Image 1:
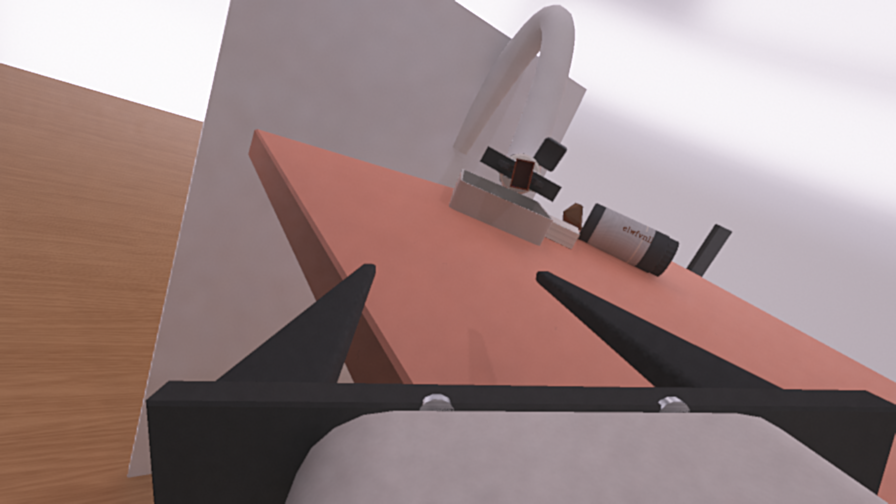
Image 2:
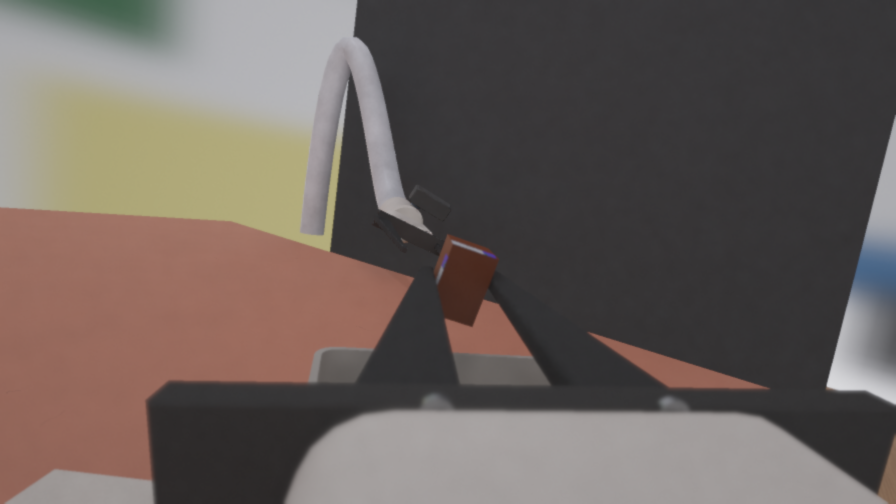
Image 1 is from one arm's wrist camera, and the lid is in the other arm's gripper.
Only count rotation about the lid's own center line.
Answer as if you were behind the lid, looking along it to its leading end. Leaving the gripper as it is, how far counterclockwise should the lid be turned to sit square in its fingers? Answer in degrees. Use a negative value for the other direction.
17
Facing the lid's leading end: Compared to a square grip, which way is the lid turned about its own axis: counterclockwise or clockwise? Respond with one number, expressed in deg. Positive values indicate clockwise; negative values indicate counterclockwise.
-17
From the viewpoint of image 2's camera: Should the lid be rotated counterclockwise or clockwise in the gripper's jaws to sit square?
Counterclockwise
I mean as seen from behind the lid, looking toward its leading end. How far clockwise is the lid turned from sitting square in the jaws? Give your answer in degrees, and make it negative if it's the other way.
17
